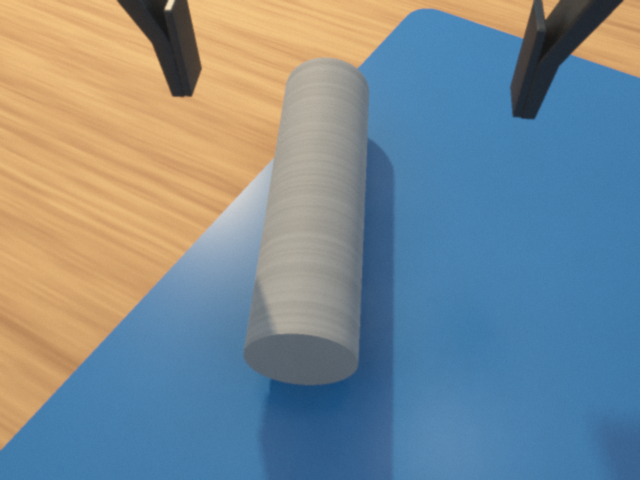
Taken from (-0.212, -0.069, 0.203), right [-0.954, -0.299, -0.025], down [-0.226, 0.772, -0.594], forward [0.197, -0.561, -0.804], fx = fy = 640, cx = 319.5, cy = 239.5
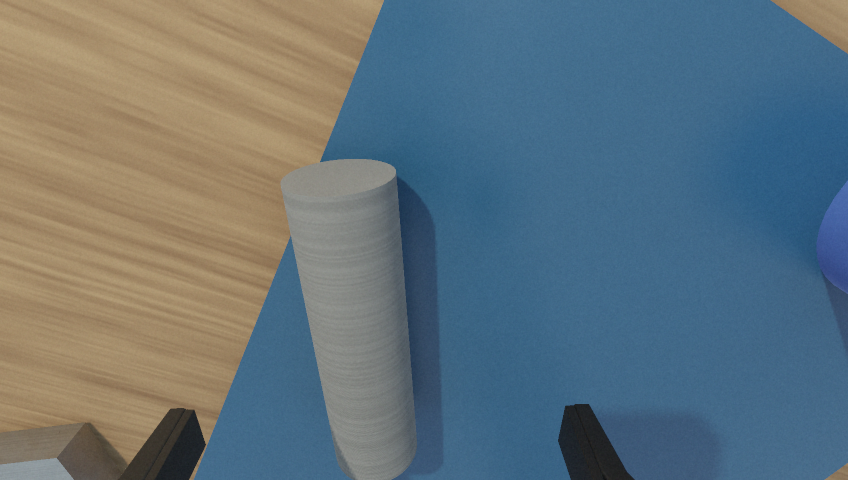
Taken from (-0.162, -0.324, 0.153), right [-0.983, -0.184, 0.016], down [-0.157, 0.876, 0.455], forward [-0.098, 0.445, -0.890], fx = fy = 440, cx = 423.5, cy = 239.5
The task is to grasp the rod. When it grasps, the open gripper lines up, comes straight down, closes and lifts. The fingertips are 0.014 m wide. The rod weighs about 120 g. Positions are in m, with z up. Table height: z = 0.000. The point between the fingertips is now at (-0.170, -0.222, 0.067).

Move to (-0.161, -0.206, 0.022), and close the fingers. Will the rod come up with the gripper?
Yes

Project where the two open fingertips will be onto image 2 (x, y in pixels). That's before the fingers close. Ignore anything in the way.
(229, 354) and (490, 352)

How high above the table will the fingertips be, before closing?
0.022 m
